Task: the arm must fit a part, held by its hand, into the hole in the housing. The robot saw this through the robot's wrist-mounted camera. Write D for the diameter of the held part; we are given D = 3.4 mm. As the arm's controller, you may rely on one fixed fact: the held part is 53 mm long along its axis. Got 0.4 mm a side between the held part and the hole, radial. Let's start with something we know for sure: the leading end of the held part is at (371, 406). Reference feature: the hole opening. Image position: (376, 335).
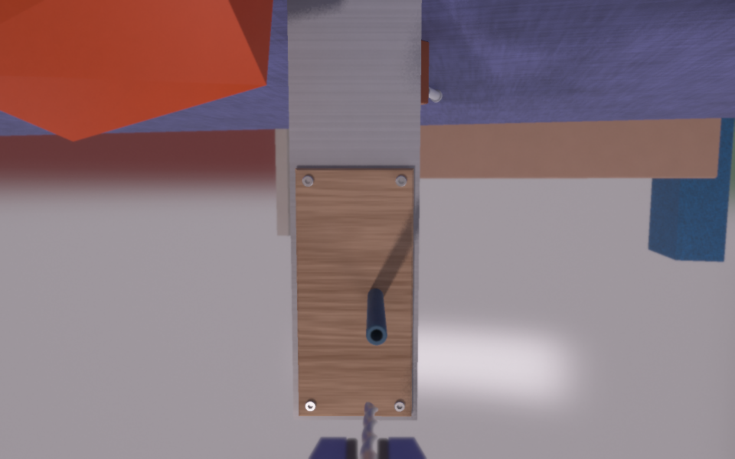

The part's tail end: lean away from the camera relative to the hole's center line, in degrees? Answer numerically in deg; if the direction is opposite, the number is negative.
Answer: -7

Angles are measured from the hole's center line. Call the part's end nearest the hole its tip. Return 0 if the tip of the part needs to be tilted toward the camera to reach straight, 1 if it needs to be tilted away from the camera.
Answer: 0

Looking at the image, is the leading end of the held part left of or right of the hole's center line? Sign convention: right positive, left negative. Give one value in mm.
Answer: -1.7

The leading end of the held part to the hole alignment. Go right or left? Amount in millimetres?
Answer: Right, 1.7 mm

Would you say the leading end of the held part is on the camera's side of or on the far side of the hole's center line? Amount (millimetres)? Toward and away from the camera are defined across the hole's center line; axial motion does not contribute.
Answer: Far side, 5.7 mm

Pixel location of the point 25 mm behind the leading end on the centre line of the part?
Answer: (369, 450)

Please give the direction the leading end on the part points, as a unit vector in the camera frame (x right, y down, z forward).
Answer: [0.03, 0.03, 1.00]

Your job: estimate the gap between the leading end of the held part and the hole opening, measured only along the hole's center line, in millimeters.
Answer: 38.1 mm

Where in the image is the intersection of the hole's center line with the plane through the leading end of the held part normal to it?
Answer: (378, 384)

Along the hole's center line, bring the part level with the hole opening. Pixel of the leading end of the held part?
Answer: (371, 352)
